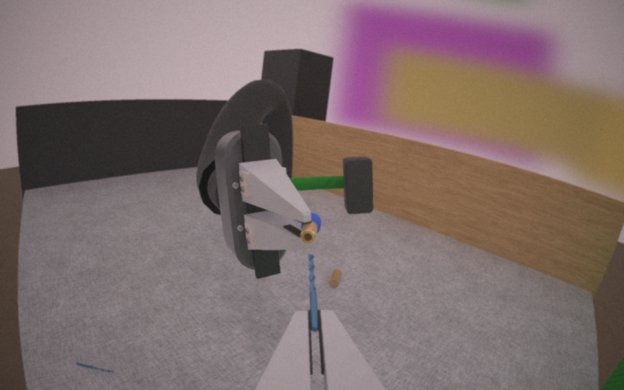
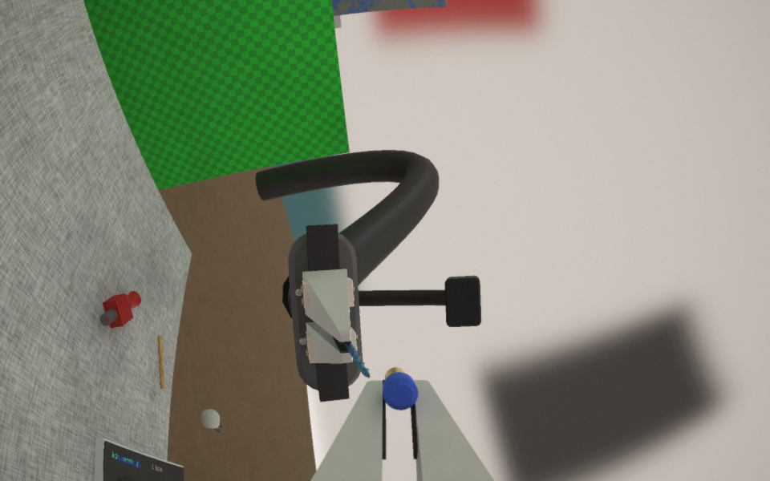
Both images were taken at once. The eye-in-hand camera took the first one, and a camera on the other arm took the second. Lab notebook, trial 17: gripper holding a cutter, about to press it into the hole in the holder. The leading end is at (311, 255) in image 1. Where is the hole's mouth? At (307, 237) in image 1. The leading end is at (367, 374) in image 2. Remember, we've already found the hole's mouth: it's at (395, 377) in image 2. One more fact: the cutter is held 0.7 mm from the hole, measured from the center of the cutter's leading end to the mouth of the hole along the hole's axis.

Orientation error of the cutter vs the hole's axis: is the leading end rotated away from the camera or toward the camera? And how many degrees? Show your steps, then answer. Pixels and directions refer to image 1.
Leading end at (311, 255)
50 mm back along its center line: (314, 327)
If it were straight, that would be at (299, 309)
The difference has a component of 15.7 px away from the camera
At about 1.88 px/mm, that's 15.7 / 1.88 = 8.4 mm
Its tail end leans asin(8.4 / 50) = 10° that way, so its leading end points toward the camera
So: 10° toward

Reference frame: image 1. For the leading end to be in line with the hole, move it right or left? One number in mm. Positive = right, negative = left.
-4.1

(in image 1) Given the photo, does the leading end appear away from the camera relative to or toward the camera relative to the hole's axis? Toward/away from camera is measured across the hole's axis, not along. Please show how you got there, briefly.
Image 1: leading end at (311, 255), hole at (307, 237)
Image 2: leading end at (367, 374), hole at (395, 377)
Let g be the gap along the axis, d the offset away from image 1's camera, and s the offset to the right in image 1
s ≈ 4.1 mm
In image 1 it looks 9.2 mm out along the axis: 0.4 g + 0.92 d - 0.03 s = 9.2
In image 2 it looks -9.8 mm across the axis (right is positive): -1.0 d + 0.02 s = -9.8
Solving: g = 0.6 mm, d = 9.9 mm
So: away

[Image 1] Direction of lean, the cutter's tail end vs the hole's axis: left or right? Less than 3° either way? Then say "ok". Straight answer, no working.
right
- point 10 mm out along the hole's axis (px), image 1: (305, 244)
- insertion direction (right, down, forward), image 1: [0.09, -0.26, 0.96]
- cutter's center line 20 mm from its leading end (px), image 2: (357, 359)
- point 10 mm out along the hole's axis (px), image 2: (393, 371)
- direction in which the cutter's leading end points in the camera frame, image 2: [0.25, 0.00, -0.97]
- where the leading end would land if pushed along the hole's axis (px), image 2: (367, 374)
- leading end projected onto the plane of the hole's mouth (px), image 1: (311, 255)

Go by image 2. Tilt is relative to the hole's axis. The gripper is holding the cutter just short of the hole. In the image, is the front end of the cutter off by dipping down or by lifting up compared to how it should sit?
down

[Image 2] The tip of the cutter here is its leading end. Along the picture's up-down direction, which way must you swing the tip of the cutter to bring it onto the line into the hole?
Upward
